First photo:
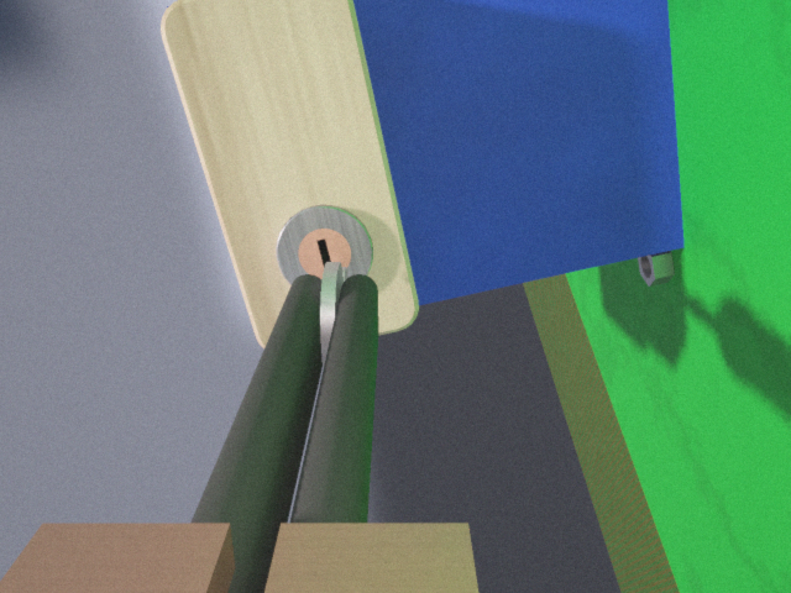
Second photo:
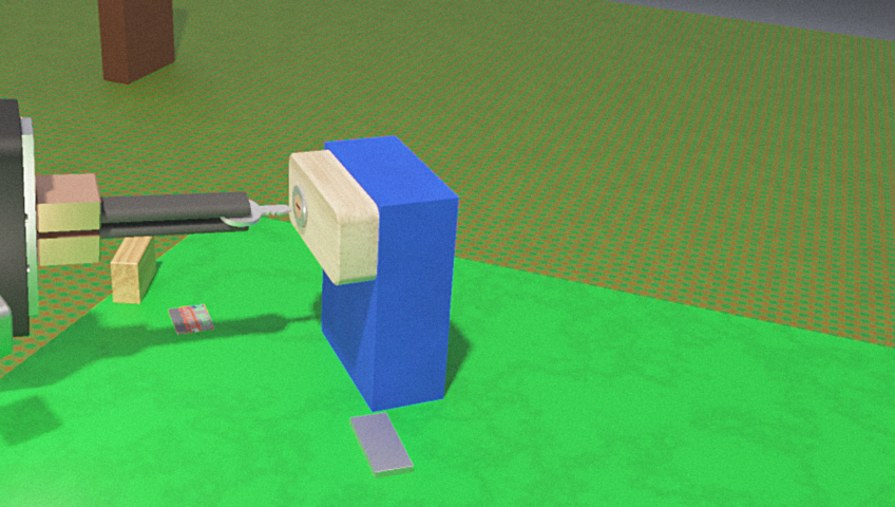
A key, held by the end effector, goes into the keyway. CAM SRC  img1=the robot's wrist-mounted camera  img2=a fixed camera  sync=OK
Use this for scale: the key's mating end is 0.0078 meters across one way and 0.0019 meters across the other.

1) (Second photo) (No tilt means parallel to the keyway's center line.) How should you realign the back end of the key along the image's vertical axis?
Tilt it down
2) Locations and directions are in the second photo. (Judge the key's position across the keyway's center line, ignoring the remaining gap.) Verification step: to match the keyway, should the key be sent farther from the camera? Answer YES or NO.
NO
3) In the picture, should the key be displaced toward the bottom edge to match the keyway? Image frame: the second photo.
No
